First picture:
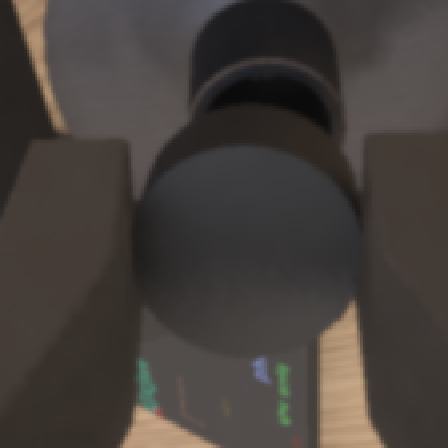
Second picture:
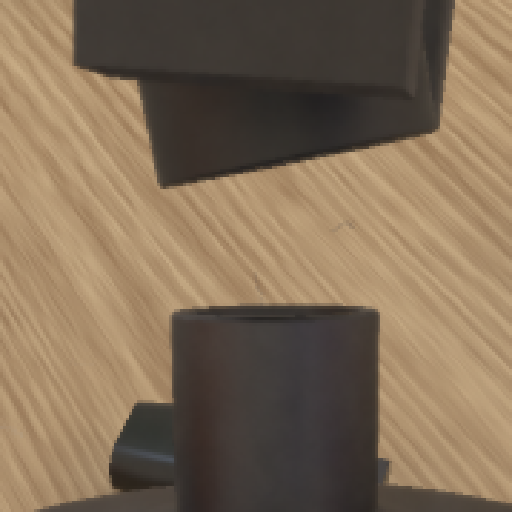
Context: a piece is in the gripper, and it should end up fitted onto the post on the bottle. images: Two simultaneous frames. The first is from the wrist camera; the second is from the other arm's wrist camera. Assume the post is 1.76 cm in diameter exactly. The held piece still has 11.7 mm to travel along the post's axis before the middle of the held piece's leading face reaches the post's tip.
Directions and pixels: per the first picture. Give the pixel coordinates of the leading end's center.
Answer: (251, 207)
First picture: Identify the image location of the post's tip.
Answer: (266, 132)
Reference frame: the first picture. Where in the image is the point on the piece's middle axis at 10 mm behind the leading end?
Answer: (246, 247)
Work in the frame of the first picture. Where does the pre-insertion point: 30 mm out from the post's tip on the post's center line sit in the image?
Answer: (273, 294)
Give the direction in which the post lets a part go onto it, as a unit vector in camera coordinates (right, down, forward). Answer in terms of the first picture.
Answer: [0.03, -0.61, 0.79]
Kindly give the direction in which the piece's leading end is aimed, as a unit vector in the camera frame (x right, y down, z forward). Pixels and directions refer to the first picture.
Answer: [0.10, -0.47, 0.88]
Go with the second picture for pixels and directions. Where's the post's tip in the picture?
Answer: (274, 310)
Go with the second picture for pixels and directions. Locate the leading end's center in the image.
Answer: (296, 161)
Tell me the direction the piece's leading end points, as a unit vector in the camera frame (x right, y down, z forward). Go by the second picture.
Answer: [0.19, 0.94, 0.30]
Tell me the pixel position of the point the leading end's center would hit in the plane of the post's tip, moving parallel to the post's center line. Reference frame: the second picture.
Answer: (297, 311)
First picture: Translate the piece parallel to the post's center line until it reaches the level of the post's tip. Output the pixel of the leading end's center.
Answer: (250, 150)
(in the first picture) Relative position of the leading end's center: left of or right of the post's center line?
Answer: left
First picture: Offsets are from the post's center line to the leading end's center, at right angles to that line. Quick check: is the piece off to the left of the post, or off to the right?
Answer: It's off to the left.
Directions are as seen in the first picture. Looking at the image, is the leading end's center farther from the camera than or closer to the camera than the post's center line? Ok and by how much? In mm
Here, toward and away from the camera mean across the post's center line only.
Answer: farther, 2.2 mm
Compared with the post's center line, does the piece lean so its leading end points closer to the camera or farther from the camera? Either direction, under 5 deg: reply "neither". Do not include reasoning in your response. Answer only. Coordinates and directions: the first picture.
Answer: farther
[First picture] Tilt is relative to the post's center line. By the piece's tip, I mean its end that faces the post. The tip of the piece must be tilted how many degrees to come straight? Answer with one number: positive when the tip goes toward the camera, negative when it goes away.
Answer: +10°
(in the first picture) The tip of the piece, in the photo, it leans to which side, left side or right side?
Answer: right
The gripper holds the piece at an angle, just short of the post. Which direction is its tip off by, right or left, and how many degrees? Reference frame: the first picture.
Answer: Right, 3 degrees
